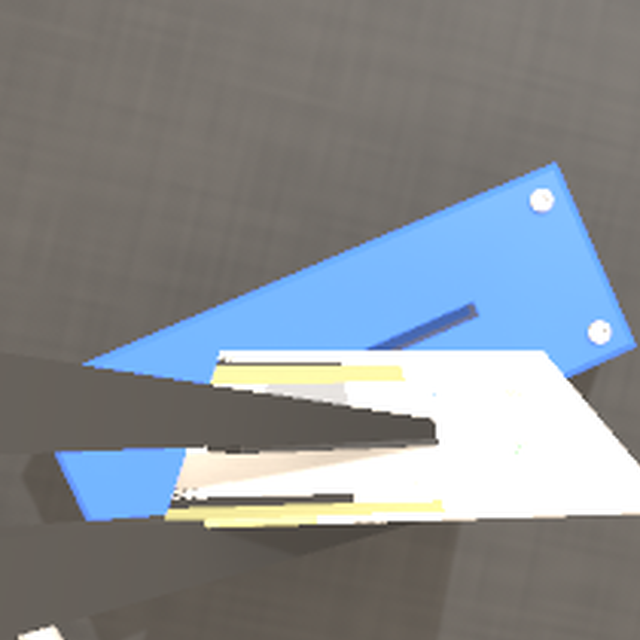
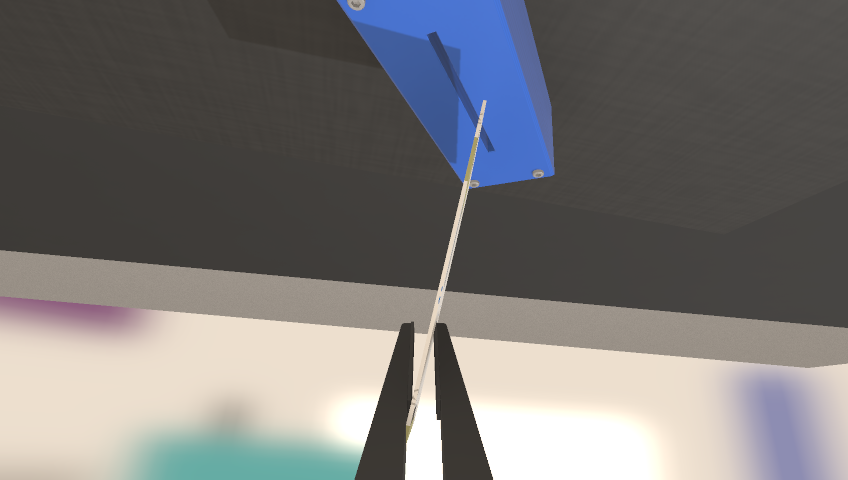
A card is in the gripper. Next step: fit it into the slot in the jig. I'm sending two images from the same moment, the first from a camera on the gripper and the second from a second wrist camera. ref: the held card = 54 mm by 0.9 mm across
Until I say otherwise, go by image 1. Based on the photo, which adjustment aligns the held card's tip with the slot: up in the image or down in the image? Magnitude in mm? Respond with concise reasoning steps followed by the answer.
Tip at [385, 352], slot at [332, 372]
Gap along the axis ≈ 11.3 mm
Pushed straight in, it lands at [387, 350]
Its miss has a component of 22.0 px up in the image
Scale that way ≈ 5.57 px/mm
Offset = 22.0 / 5.57 = 3.9 mm
Answer: 3.9 mm down
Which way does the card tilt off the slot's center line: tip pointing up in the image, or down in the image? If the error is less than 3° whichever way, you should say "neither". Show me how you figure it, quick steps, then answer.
Tip at [385, 352]
50 mm back along its center line: [405, 429]
If it were straight, that would be at [376, 368]
The difference has a component of 61.6 px down in the image
At about 7.49 px/mm, that's 61.6 / 7.49 = 8.2 mm
Its rear end leans asin(8.2 / 50) = 9° that way, so its tip points up in the image
Answer: up
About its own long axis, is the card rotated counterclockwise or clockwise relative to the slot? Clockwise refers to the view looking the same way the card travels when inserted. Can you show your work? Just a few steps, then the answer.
Across its tip, its midline runs from [229, 353] to [533, 352]
Matched to the slot, that would run from [244, 415] to [522, 292]
So it's rolled about 24° clockwise
Answer: clockwise
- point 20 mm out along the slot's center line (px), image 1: [324, 379]
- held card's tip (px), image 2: [474, 151]
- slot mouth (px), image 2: [466, 103]
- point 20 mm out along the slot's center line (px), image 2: [463, 156]
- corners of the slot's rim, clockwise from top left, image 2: [426, 35], [435, 32], [494, 151], [487, 152]
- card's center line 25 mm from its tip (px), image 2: [458, 221]
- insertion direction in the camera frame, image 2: [0.08, -0.92, 0.38]
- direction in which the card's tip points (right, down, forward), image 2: [0.24, -0.92, 0.30]
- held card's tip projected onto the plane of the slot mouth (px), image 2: [475, 123]
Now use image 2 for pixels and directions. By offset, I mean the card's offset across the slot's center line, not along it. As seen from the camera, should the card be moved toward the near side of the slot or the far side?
near
